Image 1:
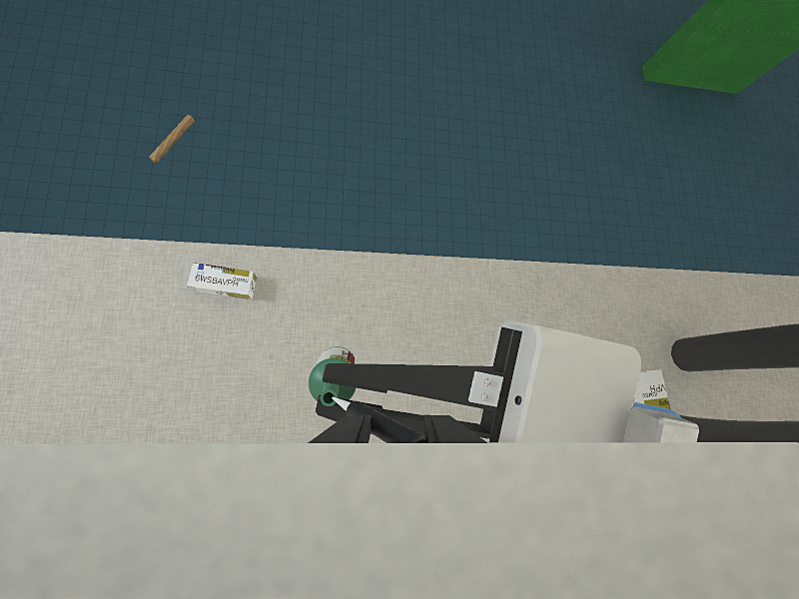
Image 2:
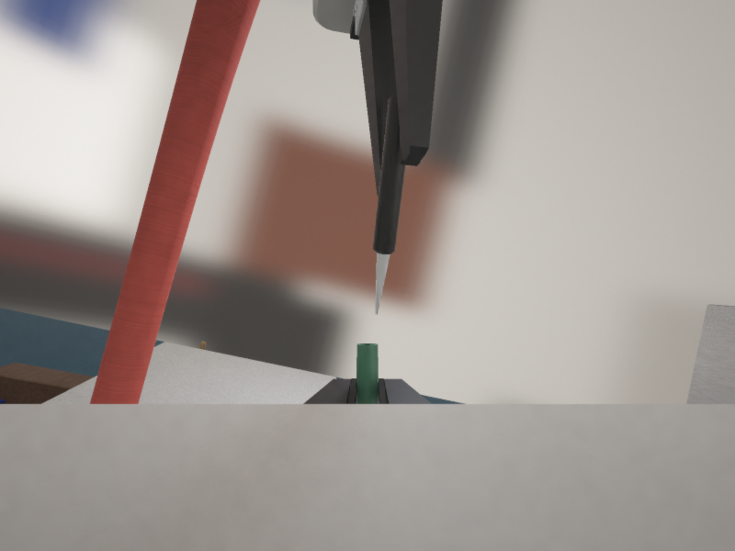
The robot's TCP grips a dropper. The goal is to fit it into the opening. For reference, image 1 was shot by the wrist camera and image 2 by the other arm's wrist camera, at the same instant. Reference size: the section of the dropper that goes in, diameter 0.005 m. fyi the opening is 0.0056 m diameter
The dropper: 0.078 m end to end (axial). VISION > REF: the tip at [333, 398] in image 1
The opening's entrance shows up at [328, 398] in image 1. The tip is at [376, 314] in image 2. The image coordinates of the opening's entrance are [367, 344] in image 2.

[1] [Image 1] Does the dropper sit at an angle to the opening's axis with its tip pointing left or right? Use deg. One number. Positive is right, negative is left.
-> -24

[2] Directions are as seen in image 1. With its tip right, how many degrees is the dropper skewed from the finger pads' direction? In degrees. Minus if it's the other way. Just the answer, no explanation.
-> -29

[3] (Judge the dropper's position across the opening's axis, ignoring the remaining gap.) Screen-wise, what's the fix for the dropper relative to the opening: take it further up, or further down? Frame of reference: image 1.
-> Take it further down on the screen.

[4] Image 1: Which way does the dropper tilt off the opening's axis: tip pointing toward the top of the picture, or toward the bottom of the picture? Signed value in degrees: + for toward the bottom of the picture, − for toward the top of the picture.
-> 1
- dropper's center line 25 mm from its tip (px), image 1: [354, 410]
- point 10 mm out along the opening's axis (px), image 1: [327, 403]
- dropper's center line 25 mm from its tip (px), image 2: [383, 252]
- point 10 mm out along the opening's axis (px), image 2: [367, 318]
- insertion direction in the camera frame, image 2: [0.00, 1.00, -0.07]
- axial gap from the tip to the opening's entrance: 11.8 mm
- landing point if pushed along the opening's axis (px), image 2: [376, 344]
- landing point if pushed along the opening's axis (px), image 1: [334, 392]
